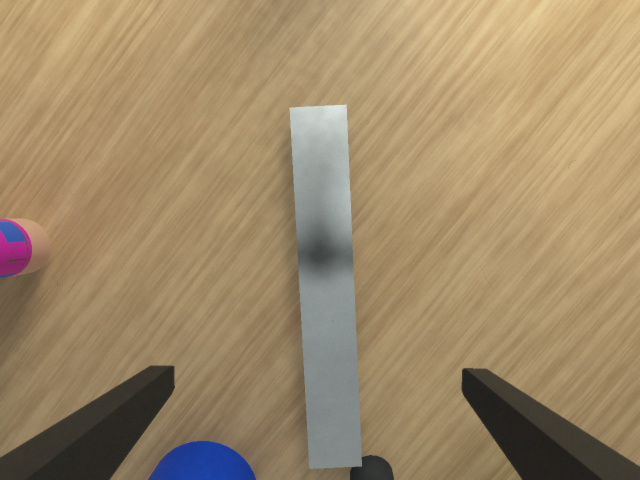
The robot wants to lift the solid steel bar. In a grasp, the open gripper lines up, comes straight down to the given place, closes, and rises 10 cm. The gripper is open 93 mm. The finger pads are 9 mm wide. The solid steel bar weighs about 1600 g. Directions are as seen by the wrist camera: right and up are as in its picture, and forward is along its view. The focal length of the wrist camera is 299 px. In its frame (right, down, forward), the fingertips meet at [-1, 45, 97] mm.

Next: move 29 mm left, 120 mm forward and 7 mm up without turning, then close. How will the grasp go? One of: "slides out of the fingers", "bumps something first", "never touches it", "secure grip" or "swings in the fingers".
bumps something first

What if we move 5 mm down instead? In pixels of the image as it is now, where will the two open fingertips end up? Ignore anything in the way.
[174, 393] and [461, 396]

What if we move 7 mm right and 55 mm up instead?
[194, 205] and [482, 208]

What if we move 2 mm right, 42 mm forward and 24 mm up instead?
[223, 282] and [423, 284]

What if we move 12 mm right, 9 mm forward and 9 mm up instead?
[220, 339] and [483, 341]

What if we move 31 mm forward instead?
[210, 343] and [427, 345]

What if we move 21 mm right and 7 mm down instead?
[240, 399] and [528, 402]

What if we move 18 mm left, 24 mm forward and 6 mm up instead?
[159, 334] and [388, 336]

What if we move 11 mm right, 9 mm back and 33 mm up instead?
[198, 278] and [513, 281]
